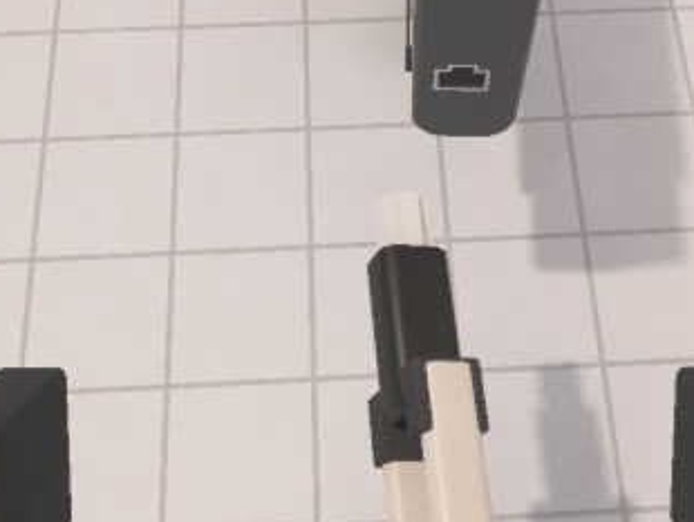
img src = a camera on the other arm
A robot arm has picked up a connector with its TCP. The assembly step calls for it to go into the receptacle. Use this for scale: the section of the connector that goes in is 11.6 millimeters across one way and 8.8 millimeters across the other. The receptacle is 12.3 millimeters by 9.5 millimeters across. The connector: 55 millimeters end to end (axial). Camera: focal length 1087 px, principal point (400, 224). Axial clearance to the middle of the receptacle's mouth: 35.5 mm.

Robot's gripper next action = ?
Tilt the connector's rear end 7 deg to the left, pivoting on its tip. Turn it 19 deg anticlockwise, as seen from its rear end. Shift the connector 1.54 cm to the right and 0.07 cm further from the camera. Then guide it straight in.
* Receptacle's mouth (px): (461, 80)
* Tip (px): (399, 201)
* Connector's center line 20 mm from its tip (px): (408, 276)
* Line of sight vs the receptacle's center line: 56 deg
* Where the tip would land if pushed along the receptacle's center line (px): (401, 78)
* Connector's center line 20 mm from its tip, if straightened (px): (398, 277)
